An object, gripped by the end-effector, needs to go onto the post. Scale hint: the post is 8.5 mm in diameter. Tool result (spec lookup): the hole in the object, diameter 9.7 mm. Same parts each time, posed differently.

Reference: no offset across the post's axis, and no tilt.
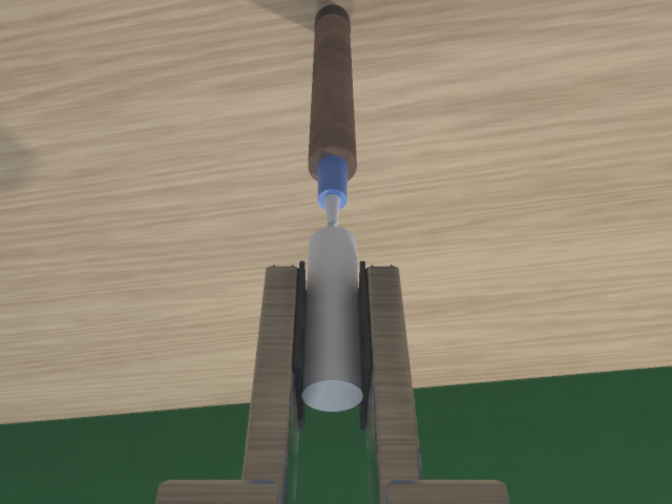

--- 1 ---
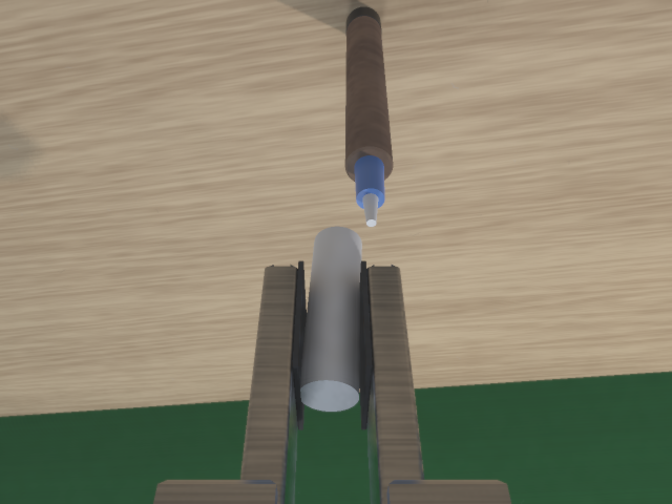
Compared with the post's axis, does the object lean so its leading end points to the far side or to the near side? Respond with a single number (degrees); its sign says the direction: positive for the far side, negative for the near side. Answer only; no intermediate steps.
0
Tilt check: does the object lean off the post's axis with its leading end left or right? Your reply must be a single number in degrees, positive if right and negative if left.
2
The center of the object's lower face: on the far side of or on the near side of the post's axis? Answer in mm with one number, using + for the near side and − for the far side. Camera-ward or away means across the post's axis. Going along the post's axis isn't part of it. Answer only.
2.3
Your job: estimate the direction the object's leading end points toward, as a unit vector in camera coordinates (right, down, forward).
[0.05, -0.71, 0.70]

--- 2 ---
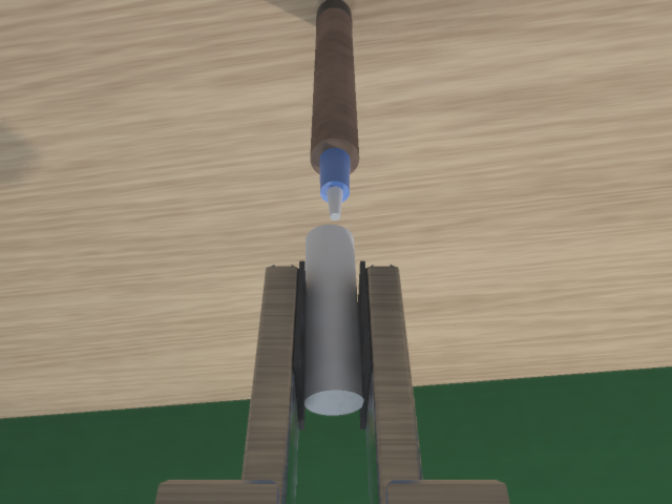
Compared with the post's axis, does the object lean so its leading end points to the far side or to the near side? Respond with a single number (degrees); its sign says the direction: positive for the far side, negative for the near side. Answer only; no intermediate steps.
-5
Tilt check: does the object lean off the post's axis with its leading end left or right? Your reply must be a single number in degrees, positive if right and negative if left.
-1
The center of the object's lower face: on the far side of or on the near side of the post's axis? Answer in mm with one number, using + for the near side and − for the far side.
-0.6
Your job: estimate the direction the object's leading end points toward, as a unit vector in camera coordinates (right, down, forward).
[-0.03, -0.77, 0.63]

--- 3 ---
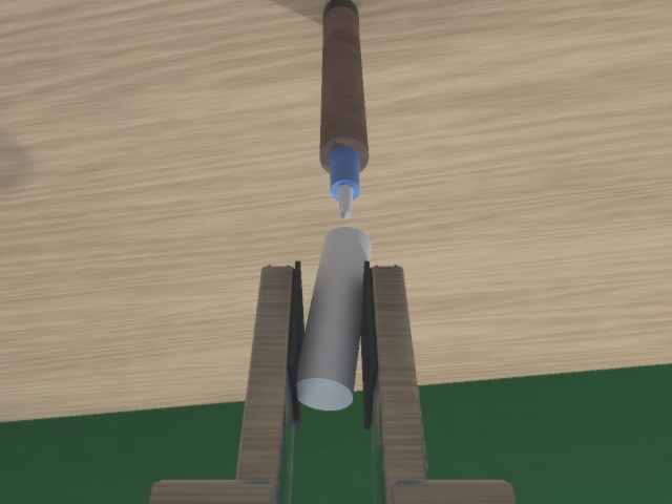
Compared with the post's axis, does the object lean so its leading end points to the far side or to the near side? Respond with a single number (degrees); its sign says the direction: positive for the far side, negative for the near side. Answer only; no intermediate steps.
1
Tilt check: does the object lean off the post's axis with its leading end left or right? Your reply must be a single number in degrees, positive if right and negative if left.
8
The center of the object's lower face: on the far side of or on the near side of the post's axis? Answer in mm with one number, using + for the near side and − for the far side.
-2.5
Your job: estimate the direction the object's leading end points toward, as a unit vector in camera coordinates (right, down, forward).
[0.13, -0.70, 0.70]

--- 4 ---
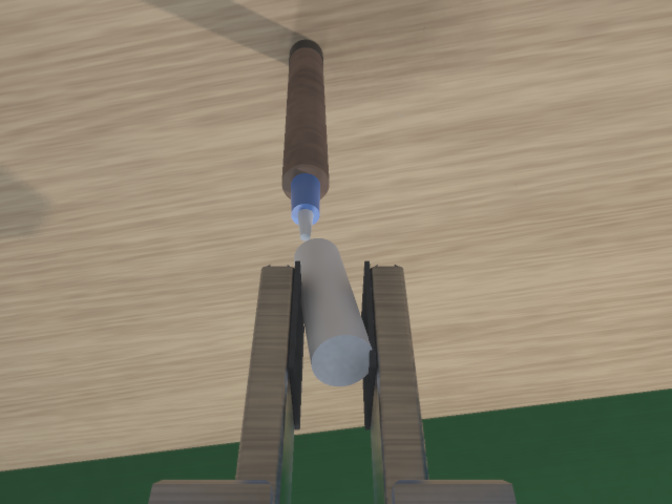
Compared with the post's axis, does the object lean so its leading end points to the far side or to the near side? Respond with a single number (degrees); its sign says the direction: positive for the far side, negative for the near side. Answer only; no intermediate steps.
15
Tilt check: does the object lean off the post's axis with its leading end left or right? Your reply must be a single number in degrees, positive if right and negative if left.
-6
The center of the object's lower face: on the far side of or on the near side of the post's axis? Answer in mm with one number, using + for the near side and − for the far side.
-1.0
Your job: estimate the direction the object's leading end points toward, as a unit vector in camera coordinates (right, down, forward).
[-0.14, -0.44, 0.89]

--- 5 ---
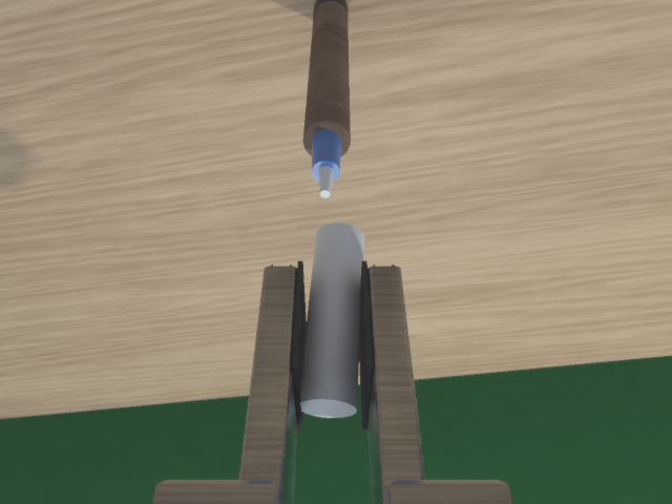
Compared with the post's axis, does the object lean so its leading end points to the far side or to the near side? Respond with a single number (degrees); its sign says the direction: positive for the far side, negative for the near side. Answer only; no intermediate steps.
-12
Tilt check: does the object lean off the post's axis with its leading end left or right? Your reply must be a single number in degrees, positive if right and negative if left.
3
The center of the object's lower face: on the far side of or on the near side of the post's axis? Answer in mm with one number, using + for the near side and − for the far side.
0.7
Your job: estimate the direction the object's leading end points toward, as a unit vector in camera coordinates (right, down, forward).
[0.07, -0.83, 0.55]
